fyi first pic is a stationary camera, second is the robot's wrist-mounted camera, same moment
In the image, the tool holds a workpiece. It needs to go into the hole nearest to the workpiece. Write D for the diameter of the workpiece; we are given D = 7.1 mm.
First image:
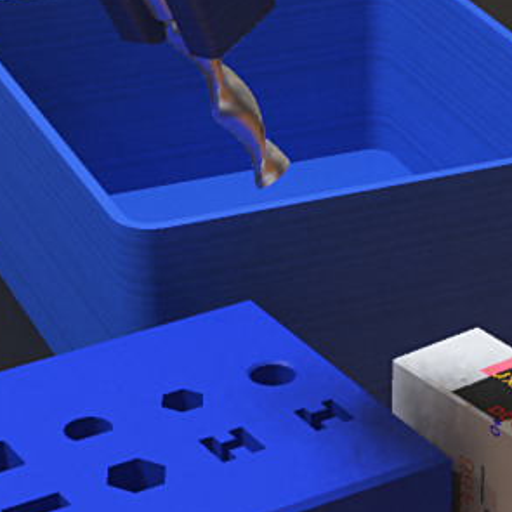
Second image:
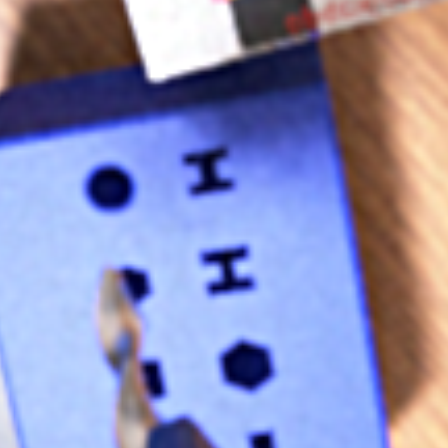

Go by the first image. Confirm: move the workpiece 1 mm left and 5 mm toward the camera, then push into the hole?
No. That move goes the wrong way. Tilt the workpiece's rear end 20.7° right and 23.1° away from the camera, pivoting on its leading end. Shift the workpiece 1 mm left and 5 mm away from the camera. Then slide it straight in.
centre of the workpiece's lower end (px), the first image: (272, 174)
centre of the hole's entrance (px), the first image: (272, 372)
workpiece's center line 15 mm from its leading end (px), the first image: (237, 113)
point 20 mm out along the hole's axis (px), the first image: (269, 269)
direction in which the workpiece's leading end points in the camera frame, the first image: [0.31, 0.46, 0.83]
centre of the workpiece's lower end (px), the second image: (111, 280)
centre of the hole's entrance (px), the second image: (109, 188)
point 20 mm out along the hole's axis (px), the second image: (95, 227)
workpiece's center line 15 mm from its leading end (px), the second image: (127, 365)
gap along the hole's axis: 40 mm
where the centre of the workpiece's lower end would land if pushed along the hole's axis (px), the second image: (137, 193)
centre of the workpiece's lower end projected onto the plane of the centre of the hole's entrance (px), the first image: (278, 386)

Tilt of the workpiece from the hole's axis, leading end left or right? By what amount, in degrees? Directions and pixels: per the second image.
21.2° left

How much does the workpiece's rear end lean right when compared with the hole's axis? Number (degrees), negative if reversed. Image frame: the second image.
21.2
